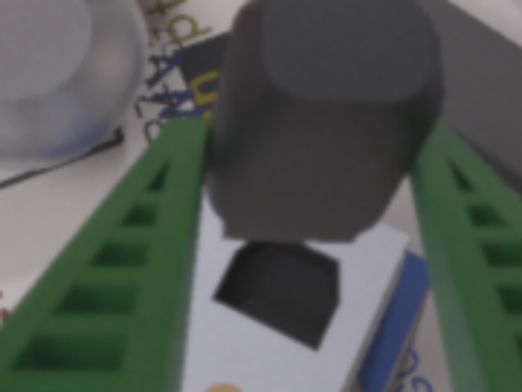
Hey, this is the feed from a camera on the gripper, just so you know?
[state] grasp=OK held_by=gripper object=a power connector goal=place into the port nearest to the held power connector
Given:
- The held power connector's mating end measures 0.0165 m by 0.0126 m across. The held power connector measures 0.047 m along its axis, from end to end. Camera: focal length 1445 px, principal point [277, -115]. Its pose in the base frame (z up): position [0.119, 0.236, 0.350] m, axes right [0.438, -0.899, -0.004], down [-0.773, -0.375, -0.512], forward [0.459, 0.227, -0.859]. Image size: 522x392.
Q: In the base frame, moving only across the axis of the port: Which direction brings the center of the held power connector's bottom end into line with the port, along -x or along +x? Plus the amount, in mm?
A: 0.3 mm -x
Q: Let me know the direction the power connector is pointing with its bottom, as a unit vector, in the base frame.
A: [-0.05, 0.11, -0.99]
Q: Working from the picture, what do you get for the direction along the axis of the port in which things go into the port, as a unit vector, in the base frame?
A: [0.00, 0.00, -1.00]
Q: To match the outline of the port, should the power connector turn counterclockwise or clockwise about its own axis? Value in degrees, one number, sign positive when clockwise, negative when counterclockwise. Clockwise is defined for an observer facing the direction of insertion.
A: 26
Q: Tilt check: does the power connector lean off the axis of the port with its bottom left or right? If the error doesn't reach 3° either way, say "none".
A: Left
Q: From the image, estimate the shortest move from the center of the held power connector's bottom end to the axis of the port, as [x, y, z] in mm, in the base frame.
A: [-0.3, 0.4, 0.0]
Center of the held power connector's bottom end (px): [287, 193]
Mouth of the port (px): [283, 283]
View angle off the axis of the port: 15°
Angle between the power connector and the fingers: 41°
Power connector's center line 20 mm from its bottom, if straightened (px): [287, 136]
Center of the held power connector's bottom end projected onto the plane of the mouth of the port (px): [286, 282]
